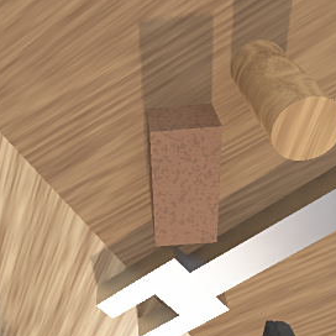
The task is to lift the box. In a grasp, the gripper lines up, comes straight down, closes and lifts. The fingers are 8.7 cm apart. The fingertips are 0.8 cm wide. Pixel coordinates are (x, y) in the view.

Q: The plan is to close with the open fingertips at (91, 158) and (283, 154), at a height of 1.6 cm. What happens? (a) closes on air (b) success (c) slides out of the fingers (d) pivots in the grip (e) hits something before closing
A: b
